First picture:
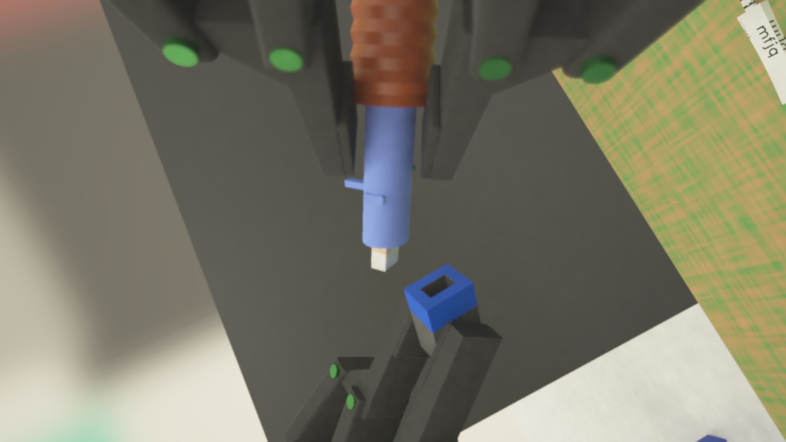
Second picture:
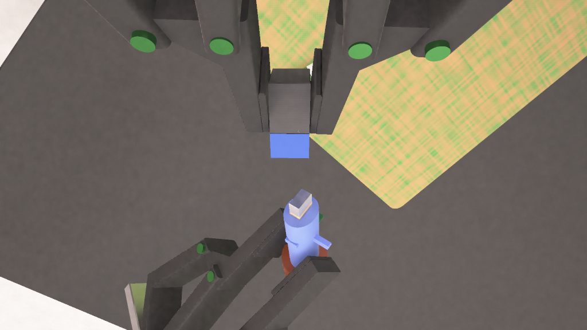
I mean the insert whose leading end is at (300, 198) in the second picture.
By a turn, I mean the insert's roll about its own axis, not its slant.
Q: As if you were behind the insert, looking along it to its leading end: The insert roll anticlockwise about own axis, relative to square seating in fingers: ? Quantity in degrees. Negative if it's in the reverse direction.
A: -27

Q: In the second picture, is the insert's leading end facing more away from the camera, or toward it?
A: toward

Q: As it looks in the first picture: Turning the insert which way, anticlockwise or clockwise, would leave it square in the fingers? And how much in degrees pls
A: 27° anticlockwise

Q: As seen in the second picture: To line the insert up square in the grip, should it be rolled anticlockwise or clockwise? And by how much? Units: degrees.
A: 27° clockwise

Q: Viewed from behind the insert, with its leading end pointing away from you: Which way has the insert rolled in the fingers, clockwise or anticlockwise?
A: clockwise
